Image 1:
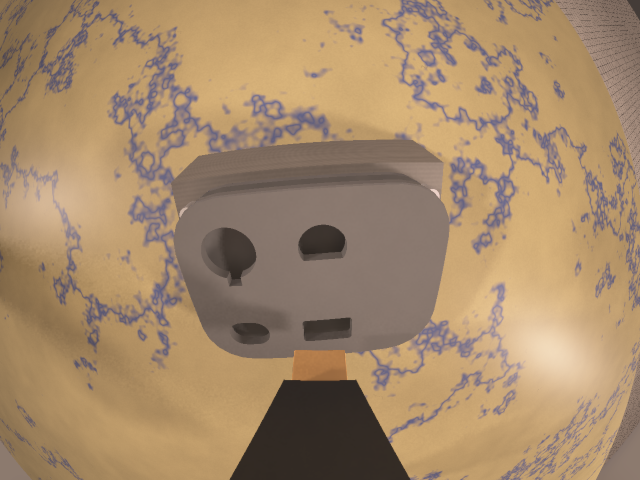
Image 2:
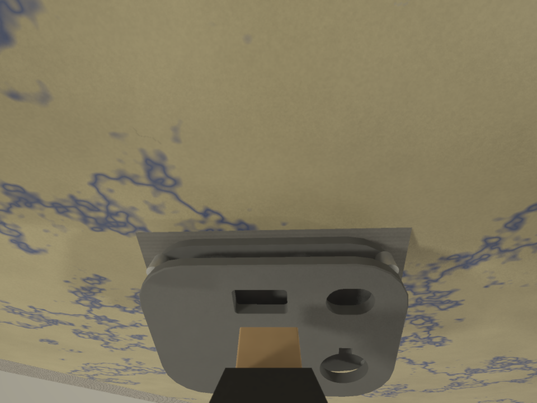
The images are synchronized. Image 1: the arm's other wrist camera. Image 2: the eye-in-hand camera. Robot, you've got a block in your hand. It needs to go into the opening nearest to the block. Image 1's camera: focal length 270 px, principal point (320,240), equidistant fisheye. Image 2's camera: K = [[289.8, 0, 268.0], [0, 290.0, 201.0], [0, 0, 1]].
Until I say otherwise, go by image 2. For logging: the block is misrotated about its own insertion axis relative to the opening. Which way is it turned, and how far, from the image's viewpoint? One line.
clockwise 3 degrees

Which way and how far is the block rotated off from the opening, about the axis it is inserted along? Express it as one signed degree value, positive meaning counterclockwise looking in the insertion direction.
-3°

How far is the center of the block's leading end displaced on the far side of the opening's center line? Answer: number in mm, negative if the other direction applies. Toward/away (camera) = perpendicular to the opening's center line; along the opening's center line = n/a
-0.4

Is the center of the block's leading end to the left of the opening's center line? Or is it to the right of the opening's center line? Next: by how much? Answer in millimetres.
3.2 mm right

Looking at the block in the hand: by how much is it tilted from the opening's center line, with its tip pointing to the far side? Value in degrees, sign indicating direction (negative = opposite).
1

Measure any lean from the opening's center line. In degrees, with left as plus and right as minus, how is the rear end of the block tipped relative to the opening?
-3°
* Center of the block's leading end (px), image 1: (319,358)
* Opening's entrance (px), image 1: (327,329)
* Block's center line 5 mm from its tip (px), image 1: (319,371)
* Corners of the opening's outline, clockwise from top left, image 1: (301,321), (352,317), (351,337), (304,341)
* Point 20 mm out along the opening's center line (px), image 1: (333,379)
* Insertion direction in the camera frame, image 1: [-0.06, -0.44, 0.90]
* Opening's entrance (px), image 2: (260,302)
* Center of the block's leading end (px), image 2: (268,337)
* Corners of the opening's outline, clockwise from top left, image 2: (231,290), (286,289), (287,313), (234,313)
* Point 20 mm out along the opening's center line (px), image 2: (253,368)
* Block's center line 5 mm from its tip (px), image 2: (268,355)
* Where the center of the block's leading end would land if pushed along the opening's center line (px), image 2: (271,302)
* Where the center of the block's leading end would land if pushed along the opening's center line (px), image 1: (317,330)

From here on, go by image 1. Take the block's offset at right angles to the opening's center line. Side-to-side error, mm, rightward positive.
-3.2 mm
